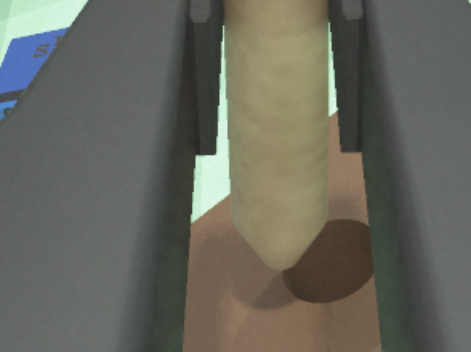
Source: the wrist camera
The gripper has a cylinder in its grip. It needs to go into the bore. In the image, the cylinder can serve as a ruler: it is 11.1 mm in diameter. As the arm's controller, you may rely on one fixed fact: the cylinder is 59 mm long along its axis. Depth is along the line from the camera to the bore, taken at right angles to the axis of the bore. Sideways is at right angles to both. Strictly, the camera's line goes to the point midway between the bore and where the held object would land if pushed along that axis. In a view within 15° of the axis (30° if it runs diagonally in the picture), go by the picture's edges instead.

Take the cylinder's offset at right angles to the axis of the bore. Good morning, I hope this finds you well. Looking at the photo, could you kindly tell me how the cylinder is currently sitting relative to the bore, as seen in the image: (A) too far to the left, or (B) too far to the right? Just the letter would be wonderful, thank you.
A

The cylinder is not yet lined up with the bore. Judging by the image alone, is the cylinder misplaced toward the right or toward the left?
Toward the left

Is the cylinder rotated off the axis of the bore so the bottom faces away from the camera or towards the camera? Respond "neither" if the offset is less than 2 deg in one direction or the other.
neither

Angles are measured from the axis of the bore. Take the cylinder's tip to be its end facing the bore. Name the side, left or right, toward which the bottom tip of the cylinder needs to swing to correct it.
right

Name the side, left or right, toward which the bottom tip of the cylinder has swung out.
left

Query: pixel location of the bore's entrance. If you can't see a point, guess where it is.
(331, 260)

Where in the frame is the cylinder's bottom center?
(280, 258)

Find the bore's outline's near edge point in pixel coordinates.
(351, 294)

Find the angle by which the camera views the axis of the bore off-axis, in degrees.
44

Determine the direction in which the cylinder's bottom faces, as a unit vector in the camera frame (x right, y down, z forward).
[0.01, 0.87, 0.49]

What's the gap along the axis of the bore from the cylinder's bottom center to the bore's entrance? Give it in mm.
2.4 mm

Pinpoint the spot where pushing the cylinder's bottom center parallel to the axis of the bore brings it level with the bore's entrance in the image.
(287, 270)

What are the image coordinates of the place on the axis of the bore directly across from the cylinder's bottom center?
(324, 247)
